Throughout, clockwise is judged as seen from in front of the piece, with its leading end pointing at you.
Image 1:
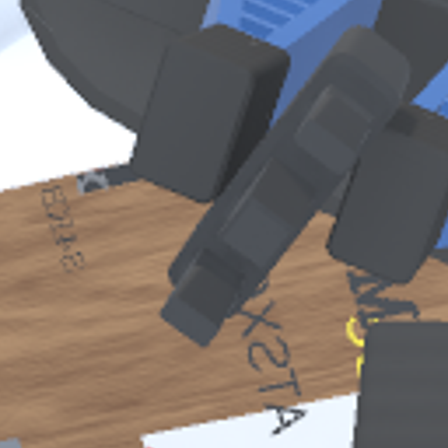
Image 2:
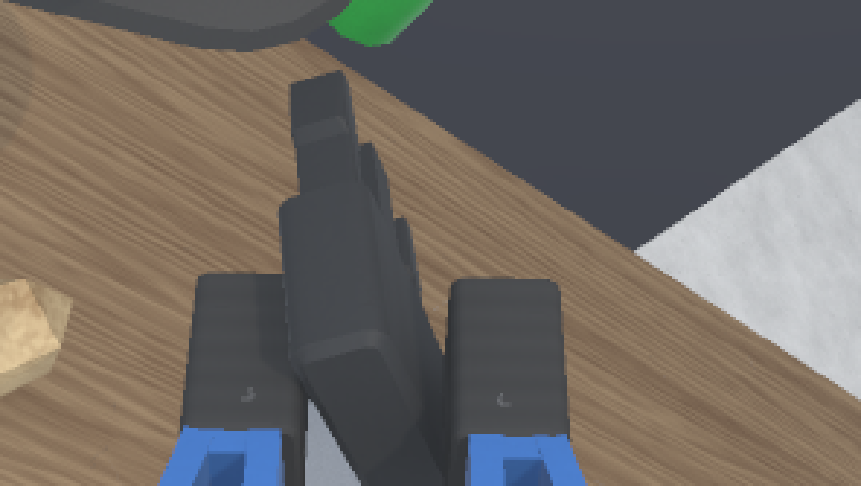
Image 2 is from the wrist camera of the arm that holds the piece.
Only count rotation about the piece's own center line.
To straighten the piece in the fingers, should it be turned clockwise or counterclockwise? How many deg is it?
17° counterclockwise
